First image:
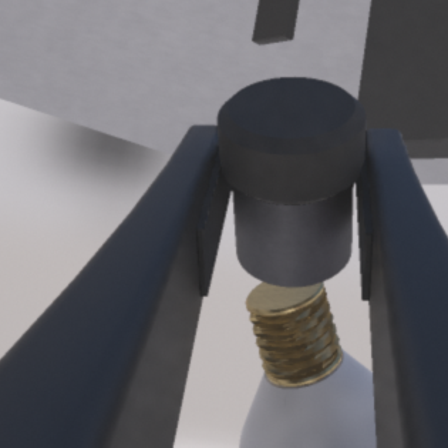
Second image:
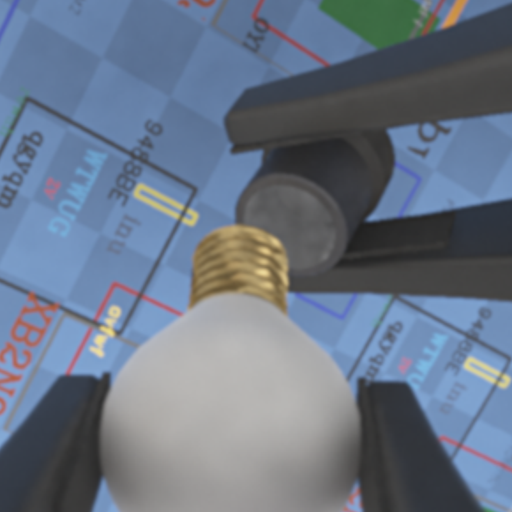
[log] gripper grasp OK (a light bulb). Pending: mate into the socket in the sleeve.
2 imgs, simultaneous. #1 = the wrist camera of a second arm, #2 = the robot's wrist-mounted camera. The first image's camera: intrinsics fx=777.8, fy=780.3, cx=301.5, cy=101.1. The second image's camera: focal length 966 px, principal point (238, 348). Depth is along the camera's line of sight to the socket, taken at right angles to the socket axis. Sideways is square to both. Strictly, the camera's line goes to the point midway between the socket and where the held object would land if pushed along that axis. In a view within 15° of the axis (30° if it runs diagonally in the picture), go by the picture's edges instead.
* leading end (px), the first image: (284, 290)
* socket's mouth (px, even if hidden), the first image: (294, 249)
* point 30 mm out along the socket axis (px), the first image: (296, 385)
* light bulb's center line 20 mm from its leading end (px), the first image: (312, 394)
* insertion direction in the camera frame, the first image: [-0.01, -0.88, -0.48]
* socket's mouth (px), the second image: (288, 228)
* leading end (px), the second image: (240, 258)
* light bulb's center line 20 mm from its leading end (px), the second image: (234, 364)
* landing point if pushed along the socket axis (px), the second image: (266, 218)
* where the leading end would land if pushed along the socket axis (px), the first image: (282, 236)
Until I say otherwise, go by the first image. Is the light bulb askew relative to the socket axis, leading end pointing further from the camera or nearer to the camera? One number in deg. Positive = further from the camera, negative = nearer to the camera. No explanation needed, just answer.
16
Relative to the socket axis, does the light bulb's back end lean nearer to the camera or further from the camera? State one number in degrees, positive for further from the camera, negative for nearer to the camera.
-16
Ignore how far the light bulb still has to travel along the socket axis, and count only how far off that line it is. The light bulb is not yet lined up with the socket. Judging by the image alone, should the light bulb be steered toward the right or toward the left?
Toward the right
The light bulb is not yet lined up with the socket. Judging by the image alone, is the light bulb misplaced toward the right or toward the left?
Toward the left
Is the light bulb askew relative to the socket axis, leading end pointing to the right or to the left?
left
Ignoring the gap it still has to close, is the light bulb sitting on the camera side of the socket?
No
